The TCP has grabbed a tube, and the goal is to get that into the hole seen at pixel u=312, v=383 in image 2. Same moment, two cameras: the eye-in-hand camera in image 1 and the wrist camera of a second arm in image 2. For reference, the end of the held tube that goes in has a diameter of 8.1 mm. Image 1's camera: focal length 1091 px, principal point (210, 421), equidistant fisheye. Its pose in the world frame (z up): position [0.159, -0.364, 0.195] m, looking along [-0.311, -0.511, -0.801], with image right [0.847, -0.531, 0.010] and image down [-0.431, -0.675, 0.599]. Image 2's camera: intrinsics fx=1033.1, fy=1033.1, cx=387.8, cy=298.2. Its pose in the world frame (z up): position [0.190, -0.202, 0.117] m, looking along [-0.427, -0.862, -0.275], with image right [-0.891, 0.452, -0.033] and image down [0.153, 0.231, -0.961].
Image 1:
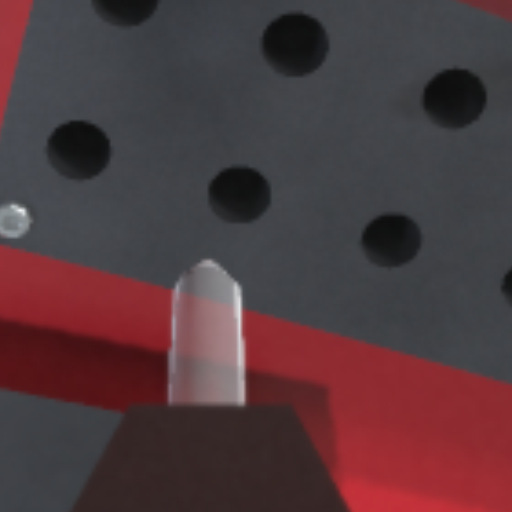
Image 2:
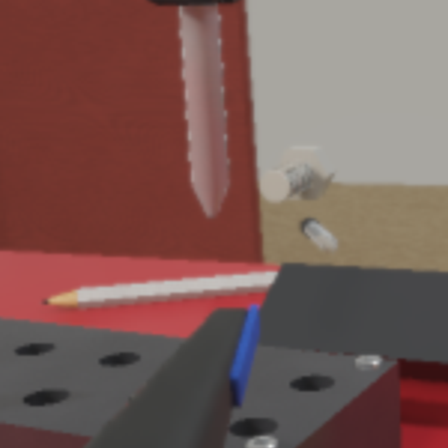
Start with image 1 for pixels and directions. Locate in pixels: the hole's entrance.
(78, 150)
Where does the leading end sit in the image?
(207, 266)
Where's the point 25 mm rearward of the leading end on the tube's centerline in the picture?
(206, 378)
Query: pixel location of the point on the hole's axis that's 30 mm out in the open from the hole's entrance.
(57, 235)
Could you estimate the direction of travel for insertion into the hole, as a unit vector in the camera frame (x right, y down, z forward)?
[-0.01, -0.60, 0.80]
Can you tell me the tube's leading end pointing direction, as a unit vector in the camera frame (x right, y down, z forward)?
[0.00, -0.61, 0.79]
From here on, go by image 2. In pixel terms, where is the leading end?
(212, 215)
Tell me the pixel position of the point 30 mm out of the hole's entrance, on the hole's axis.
(305, 257)
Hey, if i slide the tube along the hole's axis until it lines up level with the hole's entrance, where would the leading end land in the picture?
(226, 383)
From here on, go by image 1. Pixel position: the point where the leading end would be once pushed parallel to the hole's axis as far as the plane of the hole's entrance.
(205, 147)
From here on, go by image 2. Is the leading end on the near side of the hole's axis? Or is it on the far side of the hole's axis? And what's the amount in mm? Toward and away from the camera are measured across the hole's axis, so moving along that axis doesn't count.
far side, 4 mm
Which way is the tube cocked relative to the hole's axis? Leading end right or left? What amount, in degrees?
left, 1°
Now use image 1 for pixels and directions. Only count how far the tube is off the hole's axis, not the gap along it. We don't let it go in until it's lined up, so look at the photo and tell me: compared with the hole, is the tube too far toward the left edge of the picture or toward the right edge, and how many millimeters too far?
Toward the right edge, 20 mm
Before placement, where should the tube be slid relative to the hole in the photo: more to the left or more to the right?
It should be slid more to the left.
